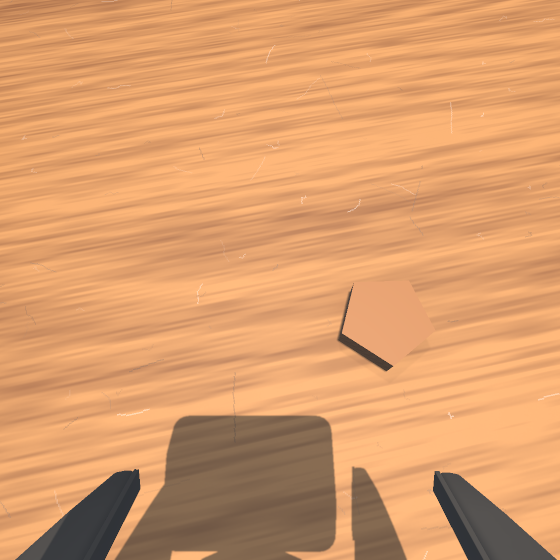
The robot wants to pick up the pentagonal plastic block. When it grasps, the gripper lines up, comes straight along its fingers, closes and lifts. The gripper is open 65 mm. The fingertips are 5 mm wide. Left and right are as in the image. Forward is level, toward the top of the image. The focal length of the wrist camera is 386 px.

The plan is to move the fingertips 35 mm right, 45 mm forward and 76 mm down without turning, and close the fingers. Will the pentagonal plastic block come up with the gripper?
No.
